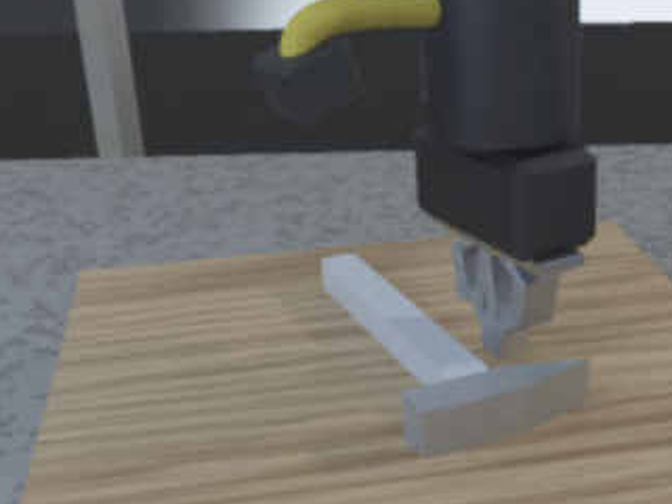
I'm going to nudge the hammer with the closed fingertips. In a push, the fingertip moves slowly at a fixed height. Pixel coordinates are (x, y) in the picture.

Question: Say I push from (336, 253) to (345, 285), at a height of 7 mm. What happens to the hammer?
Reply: It slides along with almost no turn.
